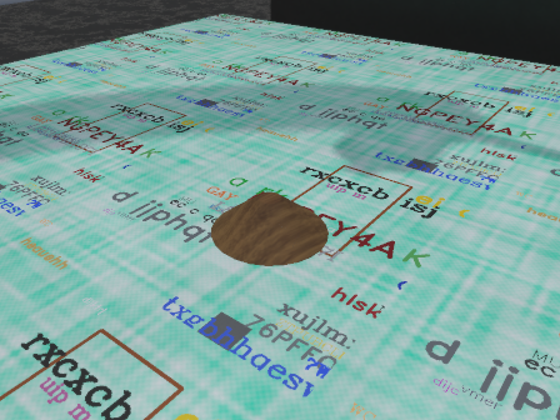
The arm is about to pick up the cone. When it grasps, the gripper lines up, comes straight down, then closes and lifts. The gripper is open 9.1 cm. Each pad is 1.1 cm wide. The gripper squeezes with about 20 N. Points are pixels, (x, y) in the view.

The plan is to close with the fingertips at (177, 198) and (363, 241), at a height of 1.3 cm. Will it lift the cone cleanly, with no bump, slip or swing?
No
